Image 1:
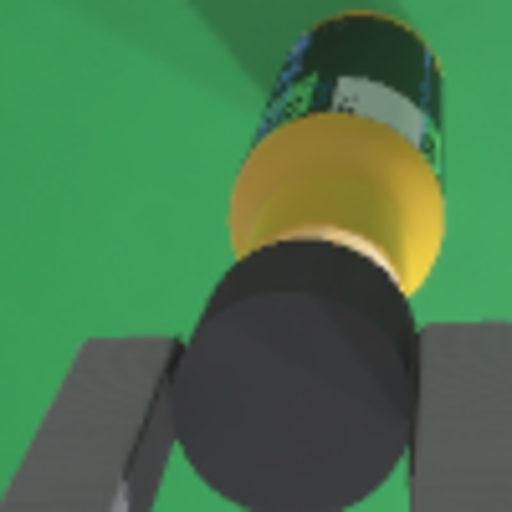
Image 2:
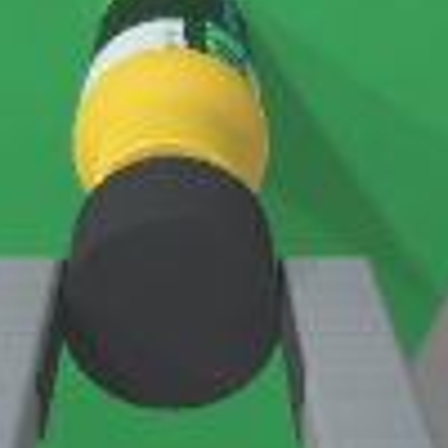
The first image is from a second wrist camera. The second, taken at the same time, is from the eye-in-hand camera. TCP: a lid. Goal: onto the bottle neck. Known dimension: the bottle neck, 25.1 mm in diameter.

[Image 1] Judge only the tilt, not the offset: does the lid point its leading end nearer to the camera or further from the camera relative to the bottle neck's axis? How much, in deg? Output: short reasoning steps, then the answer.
If it were straight, the lid would be seen about 29° from end-on
It's seen about 25° from end-on
Its back end leans 29 - 25 = 4° nearer to the camera, so its leading end points further from the camera
Final answer: 4° further

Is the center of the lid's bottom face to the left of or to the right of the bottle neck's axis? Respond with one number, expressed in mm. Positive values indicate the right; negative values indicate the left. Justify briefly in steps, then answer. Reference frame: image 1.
Leading end at [308, 341], bottle neck at [319, 305]
Gap along the axis ≈ 10.3 mm
Pushed straight on, it lands at [315, 306]
Its miss has a component of 2.9 px to the left
Scale that way ≈ 7.03 px/mm
Offset = 2.9 / 7.03 = 0.4 mm
Final answer: -0.4
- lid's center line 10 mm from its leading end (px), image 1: [300, 374]
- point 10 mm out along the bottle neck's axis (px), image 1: [312, 340]
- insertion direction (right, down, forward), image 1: [0.03, -0.24, 0.97]
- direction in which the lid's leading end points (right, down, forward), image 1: [0.03, -0.16, 0.99]
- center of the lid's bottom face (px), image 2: [171, 244]
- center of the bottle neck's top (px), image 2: [169, 216]
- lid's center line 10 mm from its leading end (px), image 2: [171, 281]
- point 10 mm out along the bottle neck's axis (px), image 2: [169, 244]
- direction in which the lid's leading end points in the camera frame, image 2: [0.00, -0.34, 0.94]
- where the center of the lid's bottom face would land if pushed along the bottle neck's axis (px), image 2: [172, 215]
